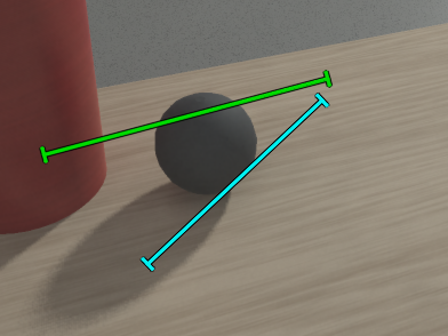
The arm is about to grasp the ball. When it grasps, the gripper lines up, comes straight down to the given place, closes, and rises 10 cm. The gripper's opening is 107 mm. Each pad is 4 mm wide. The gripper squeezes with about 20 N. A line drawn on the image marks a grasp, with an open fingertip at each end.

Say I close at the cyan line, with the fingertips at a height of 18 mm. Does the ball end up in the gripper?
No
